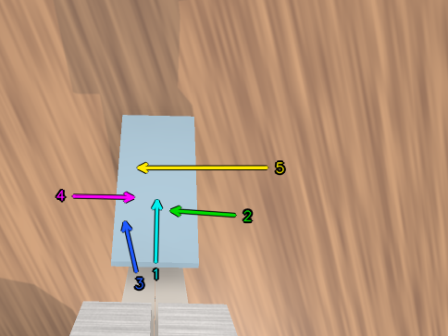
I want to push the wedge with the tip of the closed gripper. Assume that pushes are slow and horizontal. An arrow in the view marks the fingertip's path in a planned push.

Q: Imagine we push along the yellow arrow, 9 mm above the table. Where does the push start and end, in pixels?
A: From [266, 167] to [139, 167]

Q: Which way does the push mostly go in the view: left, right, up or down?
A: left

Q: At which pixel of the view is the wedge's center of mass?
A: [156, 196]

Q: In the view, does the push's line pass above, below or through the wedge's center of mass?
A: Above it

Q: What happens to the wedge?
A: It slides, and turns counterclockwise by about 30° (seen from above).
